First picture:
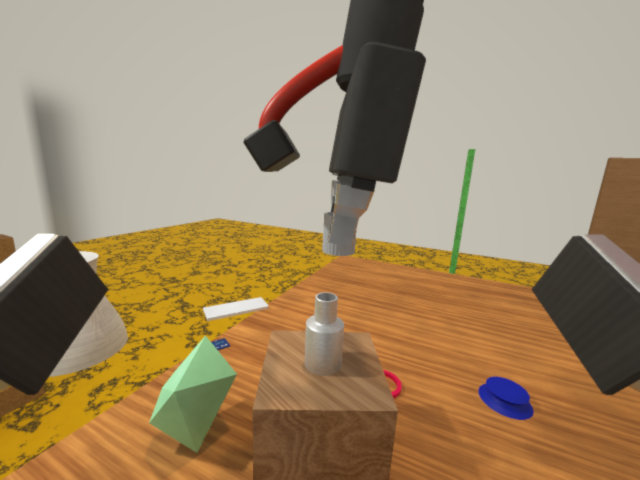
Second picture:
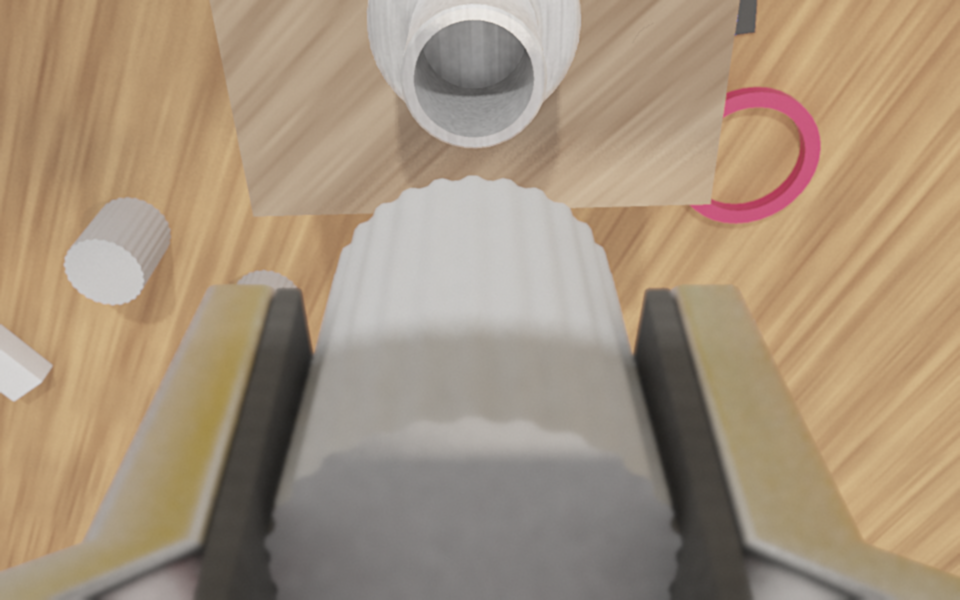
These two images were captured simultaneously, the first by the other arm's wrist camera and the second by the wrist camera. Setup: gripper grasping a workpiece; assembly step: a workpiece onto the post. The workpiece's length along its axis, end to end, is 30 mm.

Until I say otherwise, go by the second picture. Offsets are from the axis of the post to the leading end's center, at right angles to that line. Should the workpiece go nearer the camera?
Yes

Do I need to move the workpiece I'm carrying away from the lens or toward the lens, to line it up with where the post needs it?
I need to move it toward the lens.
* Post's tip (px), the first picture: (326, 296)
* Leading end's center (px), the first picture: (338, 251)
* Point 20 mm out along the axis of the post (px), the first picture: (327, 273)
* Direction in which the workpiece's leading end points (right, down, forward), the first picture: [-0.05, 0.97, 0.23]
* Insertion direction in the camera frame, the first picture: [-0.05, 0.97, 0.23]
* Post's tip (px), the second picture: (473, 80)
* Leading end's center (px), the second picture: (473, 303)
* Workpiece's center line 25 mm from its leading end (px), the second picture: (473, 513)
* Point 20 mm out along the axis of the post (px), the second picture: (474, 144)
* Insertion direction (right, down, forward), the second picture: [0.00, -0.56, 0.83]
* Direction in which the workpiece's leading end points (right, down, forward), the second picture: [0.00, -0.56, 0.83]
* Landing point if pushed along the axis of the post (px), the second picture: (473, 136)
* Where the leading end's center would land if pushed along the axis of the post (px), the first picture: (335, 297)

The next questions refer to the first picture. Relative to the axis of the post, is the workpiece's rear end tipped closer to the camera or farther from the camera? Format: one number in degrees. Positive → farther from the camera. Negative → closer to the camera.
0
